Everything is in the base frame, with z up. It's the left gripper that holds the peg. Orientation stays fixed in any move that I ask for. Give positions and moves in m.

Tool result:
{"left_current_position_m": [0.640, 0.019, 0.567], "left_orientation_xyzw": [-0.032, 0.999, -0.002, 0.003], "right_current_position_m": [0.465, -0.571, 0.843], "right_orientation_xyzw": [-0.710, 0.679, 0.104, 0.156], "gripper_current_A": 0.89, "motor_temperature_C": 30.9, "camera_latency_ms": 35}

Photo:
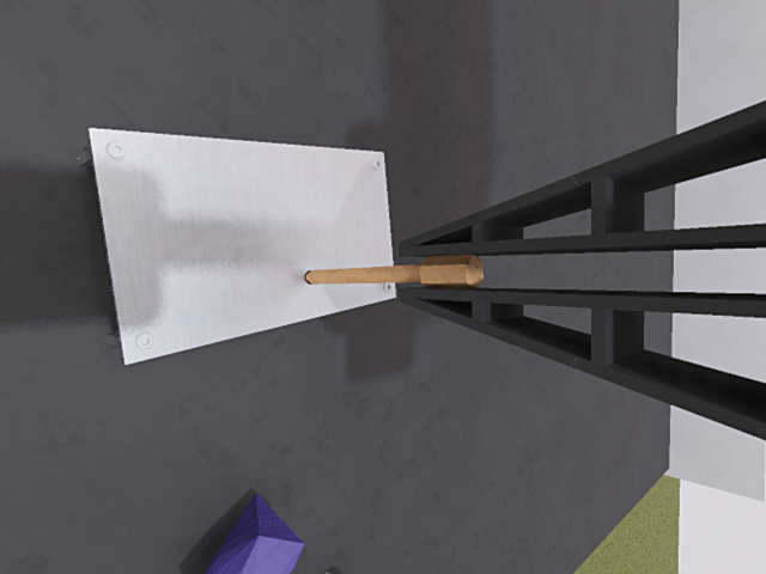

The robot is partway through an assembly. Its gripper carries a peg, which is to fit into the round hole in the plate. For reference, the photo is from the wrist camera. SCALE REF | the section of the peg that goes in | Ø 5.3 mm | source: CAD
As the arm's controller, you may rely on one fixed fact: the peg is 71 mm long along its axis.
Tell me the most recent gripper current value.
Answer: 0.89 A

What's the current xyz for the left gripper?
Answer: [0.640, 0.019, 0.567]

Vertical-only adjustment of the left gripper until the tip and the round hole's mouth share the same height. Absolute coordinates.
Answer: [0.640, 0.019, 0.566]

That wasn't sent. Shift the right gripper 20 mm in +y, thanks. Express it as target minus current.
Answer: [0.000, 0.020, 0.000]
